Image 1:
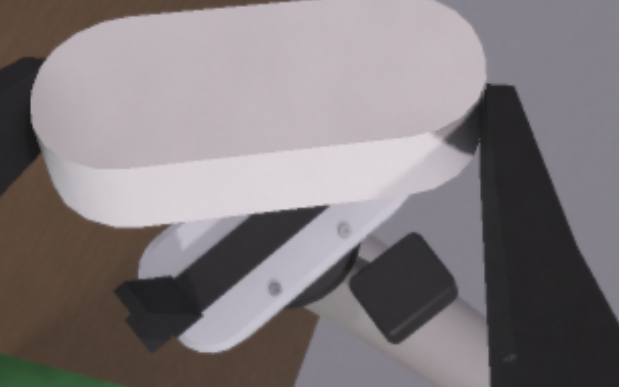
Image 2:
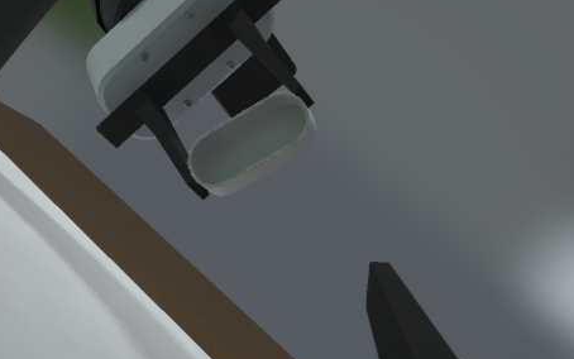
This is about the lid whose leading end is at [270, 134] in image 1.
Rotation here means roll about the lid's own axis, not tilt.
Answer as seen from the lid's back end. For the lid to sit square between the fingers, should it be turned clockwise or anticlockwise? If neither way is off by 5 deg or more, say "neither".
clockwise
